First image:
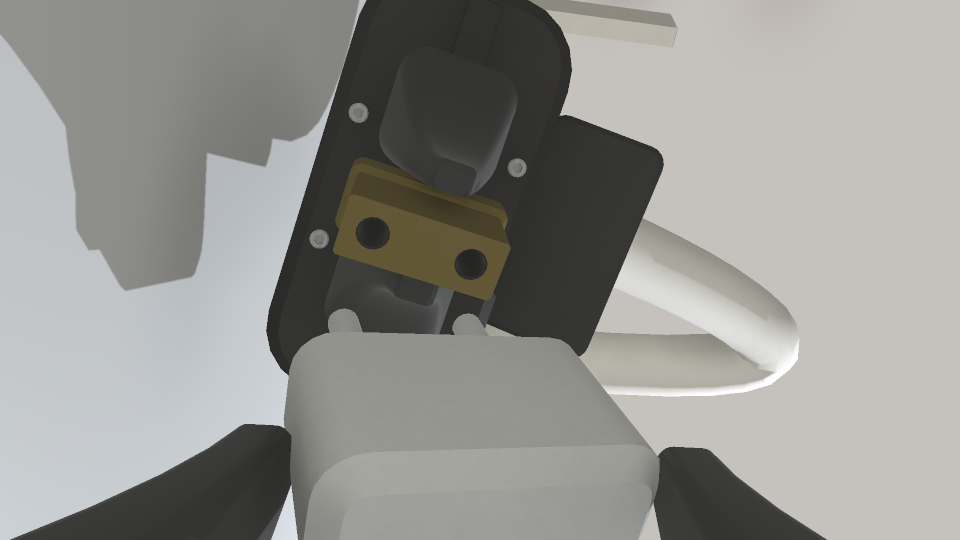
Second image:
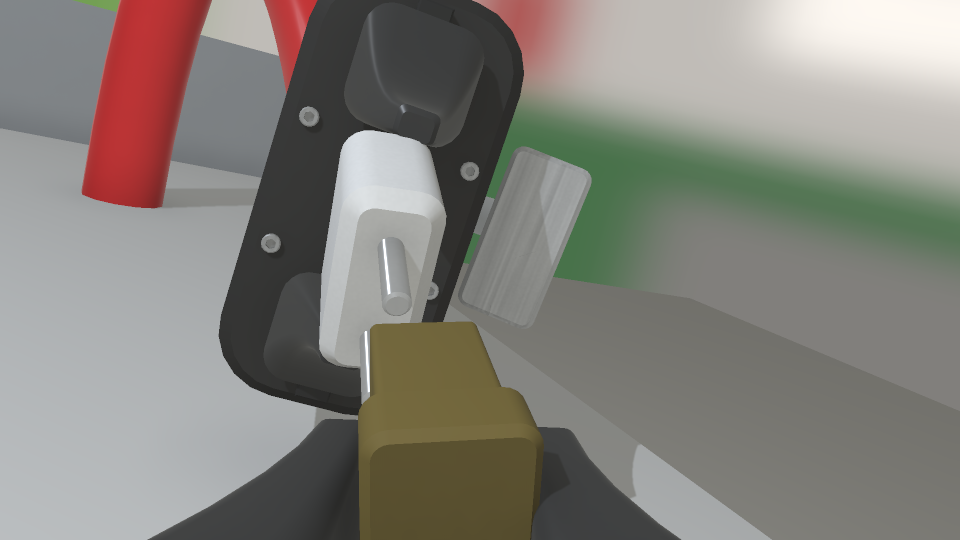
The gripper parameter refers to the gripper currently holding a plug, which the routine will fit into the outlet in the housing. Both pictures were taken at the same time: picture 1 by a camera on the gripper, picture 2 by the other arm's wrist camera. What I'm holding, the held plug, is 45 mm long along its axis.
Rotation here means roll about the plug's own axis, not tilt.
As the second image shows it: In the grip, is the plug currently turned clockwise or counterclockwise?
Counterclockwise

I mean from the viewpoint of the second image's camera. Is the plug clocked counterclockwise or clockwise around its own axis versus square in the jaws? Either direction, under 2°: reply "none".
Counterclockwise

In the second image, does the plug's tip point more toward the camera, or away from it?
Toward
